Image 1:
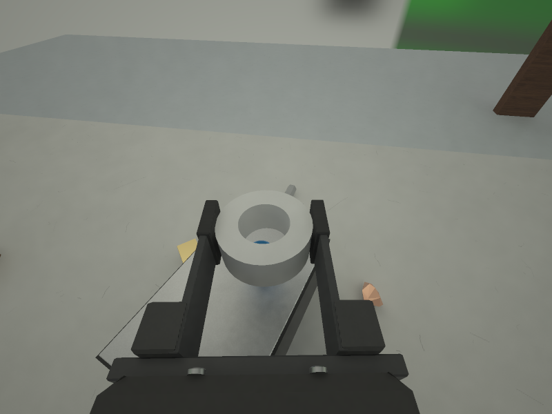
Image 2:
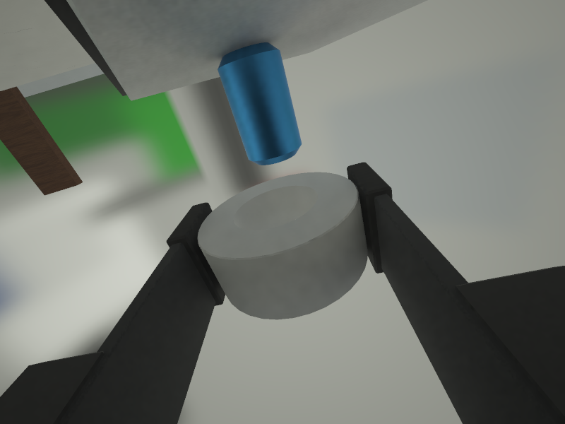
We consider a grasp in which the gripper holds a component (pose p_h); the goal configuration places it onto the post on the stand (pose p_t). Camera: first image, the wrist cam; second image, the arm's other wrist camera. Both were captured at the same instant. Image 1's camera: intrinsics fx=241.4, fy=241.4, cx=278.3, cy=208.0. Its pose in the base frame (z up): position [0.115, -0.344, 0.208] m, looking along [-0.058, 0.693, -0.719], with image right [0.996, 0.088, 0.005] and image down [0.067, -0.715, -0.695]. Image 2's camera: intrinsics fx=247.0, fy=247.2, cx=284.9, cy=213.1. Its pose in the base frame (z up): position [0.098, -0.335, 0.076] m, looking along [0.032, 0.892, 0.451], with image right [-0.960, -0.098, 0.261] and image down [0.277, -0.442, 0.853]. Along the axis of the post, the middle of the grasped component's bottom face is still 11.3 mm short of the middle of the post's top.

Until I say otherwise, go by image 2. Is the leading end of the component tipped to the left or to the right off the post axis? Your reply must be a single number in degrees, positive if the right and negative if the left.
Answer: -1

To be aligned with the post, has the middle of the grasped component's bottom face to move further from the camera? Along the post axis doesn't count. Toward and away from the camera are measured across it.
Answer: Yes
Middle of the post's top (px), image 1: [260, 249]
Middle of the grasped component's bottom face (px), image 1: [265, 246]
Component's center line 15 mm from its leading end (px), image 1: [264, 227]
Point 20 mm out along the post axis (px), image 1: [258, 226]
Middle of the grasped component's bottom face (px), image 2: [274, 205]
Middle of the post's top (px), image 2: [276, 157]
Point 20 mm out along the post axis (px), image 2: [294, 217]
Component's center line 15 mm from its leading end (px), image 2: [289, 247]
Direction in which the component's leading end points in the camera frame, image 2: [-0.27, -0.85, -0.45]
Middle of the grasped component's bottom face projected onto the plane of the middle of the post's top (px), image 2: [262, 167]
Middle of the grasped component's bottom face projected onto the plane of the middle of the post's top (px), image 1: [266, 258]
